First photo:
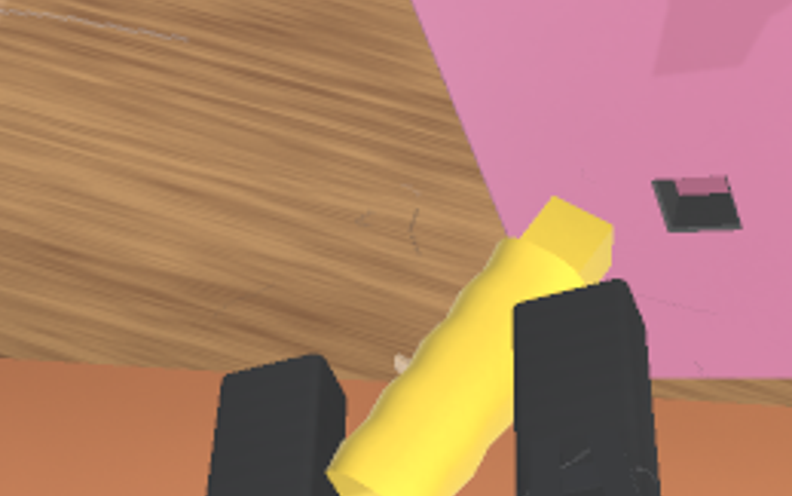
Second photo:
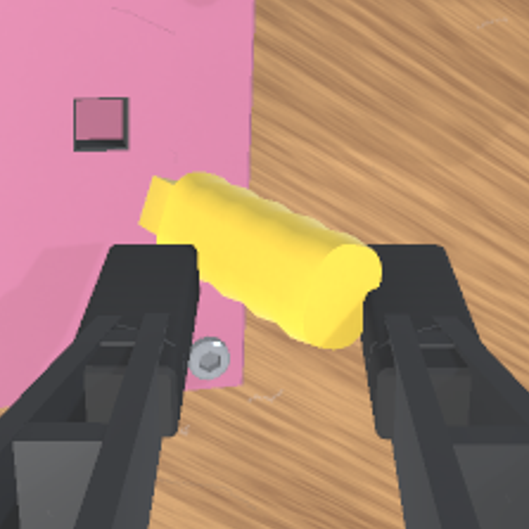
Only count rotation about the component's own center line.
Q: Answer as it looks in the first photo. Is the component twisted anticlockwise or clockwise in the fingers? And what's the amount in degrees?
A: Clockwise, 21.6°
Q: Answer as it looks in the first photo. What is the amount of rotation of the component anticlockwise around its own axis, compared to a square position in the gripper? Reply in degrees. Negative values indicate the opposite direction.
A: -21.6
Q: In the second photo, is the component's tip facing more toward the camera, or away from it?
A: Away
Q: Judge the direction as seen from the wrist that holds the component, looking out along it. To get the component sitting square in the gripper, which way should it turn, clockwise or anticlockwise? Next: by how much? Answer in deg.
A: Anticlockwise, 21.6°
